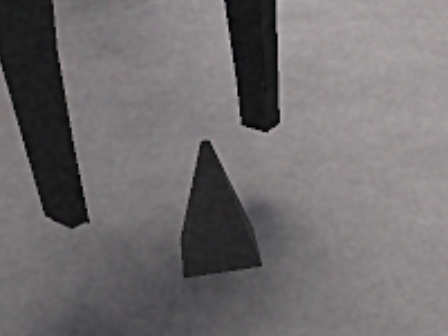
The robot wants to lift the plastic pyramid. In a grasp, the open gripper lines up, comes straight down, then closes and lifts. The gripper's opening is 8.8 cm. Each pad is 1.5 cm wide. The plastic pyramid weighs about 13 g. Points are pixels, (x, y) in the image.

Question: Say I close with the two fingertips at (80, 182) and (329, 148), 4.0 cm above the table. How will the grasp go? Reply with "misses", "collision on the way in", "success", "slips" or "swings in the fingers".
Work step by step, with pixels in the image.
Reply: Way in: clear.
The fingers overlap it by 0.6 cm from their tips.
Width at the pads: 0.5 cm
Once gripped, the pads press on it about 15° from head-on.
Weight: about 13 g
Center of mass: (216, 222), 0.2 cm horizontally from the middle of where it's gripped
The pads can hold that.
Answer: success
